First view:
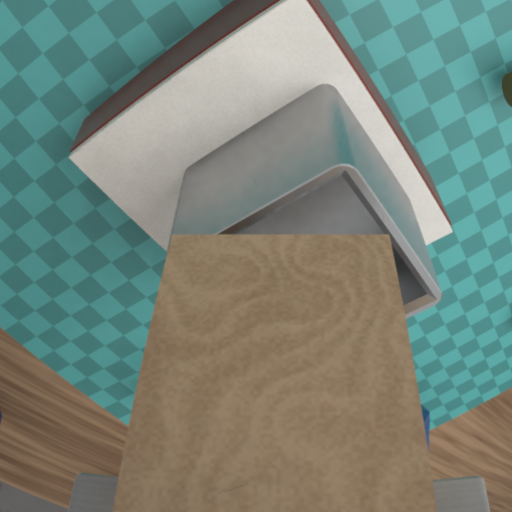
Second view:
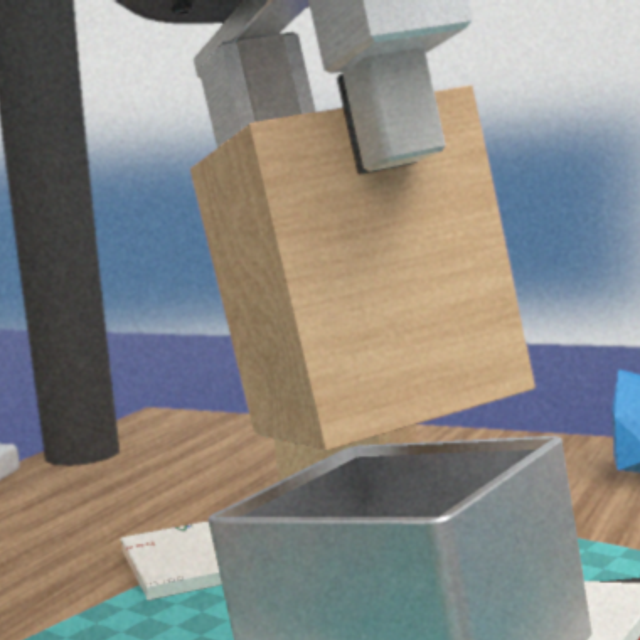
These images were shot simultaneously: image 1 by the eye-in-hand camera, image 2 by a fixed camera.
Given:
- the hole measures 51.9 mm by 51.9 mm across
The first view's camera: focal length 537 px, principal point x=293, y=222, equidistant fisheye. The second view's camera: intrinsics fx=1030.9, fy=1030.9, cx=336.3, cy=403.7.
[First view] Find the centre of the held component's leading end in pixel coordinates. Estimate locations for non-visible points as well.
x=281, y=306
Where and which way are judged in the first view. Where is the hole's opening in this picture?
x=309, y=286
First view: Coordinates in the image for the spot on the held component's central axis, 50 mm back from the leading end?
x=278, y=490
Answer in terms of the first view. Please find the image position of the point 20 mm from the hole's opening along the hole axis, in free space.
x=314, y=341
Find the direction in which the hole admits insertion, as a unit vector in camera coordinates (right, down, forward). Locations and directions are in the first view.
[-0.04, -0.62, 0.78]
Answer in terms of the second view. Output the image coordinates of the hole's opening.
x=388, y=476
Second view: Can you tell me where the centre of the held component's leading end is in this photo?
x=386, y=413
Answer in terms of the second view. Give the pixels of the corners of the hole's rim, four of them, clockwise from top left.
x=226, y=514, x=355, y=449, x=542, y=440, x=434, y=513
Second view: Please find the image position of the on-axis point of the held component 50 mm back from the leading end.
x=337, y=197
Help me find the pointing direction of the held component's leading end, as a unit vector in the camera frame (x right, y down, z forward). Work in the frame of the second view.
[0.22, 0.97, 0.13]
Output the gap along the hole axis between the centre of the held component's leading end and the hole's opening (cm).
1.25 cm
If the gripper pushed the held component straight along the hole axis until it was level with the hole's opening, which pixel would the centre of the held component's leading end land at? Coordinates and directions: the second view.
x=395, y=465
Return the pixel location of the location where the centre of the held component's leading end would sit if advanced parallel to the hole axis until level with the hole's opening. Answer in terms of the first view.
x=280, y=272
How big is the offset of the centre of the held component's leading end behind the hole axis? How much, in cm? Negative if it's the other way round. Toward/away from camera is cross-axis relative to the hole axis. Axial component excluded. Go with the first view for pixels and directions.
-0.60
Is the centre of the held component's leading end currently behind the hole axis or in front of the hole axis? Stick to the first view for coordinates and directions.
In front
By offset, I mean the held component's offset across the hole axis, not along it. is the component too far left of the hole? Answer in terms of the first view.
yes
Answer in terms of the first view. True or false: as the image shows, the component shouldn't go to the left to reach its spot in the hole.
True
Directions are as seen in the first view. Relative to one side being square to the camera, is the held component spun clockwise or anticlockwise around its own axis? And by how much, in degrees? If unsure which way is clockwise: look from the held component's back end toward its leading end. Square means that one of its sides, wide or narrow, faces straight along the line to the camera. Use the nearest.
Anticlockwise, 1.6 deg
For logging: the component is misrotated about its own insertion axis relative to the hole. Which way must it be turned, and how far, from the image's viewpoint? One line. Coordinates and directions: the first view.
counterclockwise 33.6 degrees
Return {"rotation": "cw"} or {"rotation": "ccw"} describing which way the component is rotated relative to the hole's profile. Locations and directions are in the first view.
{"rotation": "cw"}
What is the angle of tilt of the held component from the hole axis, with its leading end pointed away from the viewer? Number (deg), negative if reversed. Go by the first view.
-1.3
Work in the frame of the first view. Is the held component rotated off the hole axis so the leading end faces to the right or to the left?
Right
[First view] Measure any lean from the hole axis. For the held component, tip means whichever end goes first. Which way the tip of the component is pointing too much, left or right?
It points too much to the right.
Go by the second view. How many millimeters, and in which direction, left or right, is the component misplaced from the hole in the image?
2.1 mm, right
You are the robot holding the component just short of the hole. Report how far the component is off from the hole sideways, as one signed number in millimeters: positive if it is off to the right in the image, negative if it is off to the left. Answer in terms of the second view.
+2.1 mm
